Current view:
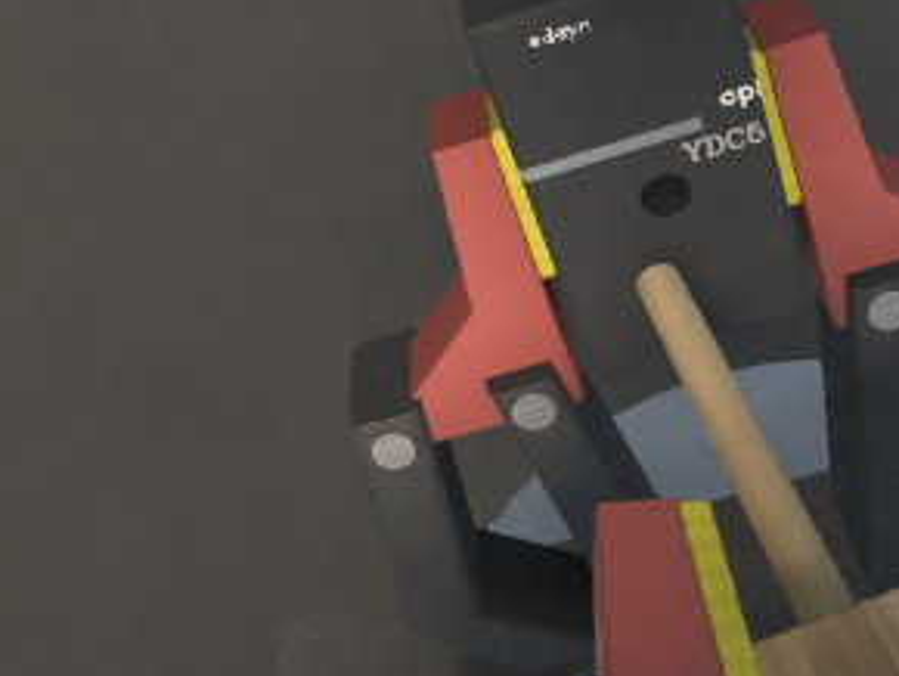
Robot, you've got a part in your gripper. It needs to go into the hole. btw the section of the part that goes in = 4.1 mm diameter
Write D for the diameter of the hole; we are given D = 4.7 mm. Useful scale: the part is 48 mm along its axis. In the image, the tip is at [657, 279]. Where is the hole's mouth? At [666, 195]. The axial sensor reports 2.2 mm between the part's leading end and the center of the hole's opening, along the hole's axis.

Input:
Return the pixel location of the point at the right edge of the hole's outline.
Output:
[691, 188]
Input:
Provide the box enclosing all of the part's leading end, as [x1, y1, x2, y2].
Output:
[636, 262, 678, 297]
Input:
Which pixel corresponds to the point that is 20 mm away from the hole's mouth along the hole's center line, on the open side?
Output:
[718, 348]
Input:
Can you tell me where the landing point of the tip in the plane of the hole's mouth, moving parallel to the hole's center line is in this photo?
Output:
[652, 264]
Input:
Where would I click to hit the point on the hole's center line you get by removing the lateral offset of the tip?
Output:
[671, 210]
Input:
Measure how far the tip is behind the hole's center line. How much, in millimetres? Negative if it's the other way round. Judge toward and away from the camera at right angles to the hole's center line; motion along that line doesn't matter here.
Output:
7.3
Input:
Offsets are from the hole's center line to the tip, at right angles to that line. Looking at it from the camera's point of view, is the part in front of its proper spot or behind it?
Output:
behind
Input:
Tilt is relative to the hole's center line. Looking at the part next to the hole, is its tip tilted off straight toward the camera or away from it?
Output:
Its tip is tilted off toward the camera.
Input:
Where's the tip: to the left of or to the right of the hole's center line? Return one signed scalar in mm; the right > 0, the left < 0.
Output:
-3.1
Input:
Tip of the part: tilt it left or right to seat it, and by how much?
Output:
Right by 7°
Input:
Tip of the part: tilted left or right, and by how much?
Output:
Left by 7°
